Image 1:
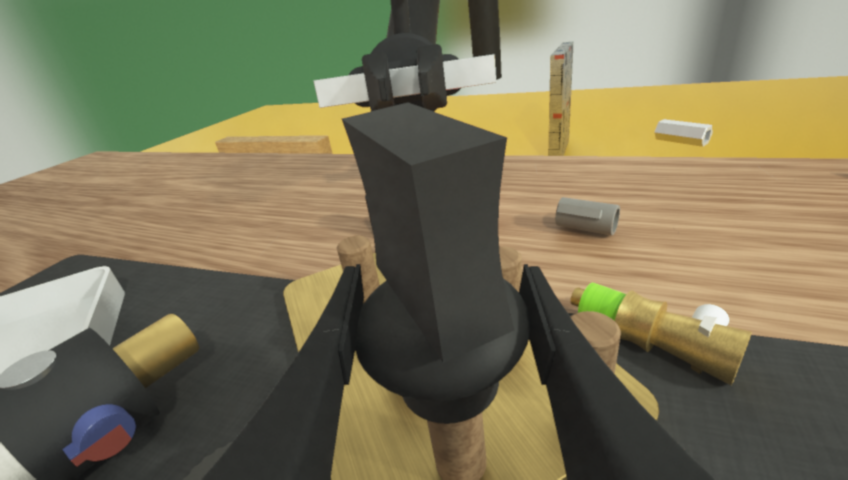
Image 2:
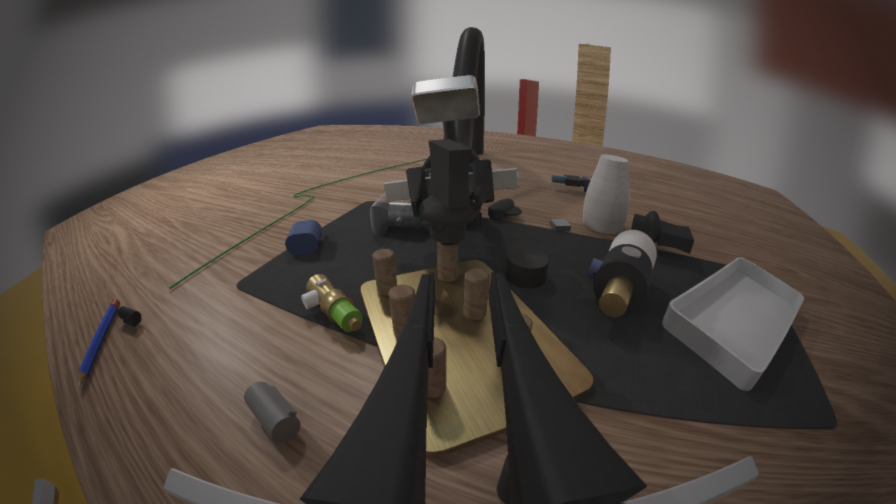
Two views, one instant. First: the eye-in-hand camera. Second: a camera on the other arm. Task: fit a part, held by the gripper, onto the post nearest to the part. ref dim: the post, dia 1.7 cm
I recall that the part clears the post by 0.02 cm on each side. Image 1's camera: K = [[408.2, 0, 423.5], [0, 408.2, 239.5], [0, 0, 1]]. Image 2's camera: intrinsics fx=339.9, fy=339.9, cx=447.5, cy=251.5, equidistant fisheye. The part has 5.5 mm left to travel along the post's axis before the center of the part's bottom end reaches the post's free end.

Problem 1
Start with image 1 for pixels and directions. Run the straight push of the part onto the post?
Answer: Yes. It's lined up and straight, so guide it straight on.
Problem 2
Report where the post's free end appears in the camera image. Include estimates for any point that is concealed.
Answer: (451, 393)
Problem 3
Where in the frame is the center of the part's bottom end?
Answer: (449, 380)
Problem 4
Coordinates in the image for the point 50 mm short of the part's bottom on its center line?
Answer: (425, 228)
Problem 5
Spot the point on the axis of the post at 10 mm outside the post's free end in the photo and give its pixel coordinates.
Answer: (447, 369)
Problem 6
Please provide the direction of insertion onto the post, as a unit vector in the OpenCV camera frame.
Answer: [0.13, 0.86, 0.50]
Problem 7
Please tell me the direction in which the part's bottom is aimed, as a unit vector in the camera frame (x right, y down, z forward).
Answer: [0.14, 0.86, 0.50]
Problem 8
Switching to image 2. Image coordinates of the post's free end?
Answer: (447, 241)
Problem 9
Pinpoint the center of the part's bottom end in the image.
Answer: (447, 235)
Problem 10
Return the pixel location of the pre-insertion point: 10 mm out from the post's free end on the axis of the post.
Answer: (447, 230)
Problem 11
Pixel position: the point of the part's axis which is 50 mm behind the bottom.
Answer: (448, 174)
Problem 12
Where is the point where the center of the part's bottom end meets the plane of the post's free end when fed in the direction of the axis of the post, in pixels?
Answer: (447, 241)
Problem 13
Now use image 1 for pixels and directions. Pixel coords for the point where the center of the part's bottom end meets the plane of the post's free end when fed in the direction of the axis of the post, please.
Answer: (451, 393)
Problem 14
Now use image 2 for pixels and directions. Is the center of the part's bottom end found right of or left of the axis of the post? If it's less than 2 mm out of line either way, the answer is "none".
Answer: none
